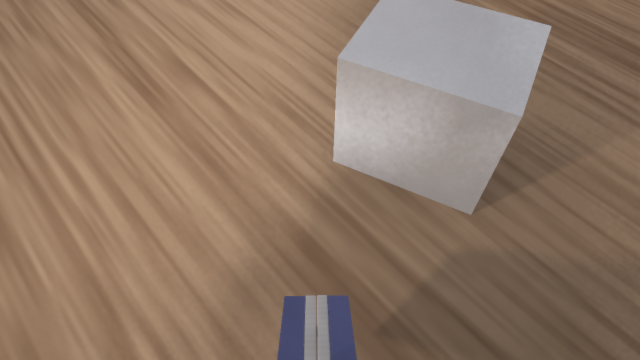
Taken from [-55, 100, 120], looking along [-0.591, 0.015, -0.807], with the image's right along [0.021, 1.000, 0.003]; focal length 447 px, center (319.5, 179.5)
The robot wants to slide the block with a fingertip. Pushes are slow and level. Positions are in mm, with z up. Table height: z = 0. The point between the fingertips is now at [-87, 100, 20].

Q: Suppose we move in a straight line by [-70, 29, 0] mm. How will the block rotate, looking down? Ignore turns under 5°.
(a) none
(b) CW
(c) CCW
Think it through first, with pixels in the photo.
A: The push goes from [316, 328] to [405, 105].
In the photo, it goes mostly up.
The center of mass is at [431, 100]. Projected to the push's height, it's at [430, 104].
The push's line passes left of the center of mass.
Pushing up, left of the center of mass, turns it clockwise.
Answer: b

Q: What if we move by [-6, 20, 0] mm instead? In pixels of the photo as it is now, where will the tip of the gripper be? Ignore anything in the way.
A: [403, 299]

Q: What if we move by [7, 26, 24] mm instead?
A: [470, 321]

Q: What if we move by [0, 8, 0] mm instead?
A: [351, 328]

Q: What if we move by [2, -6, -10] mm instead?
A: [293, 352]
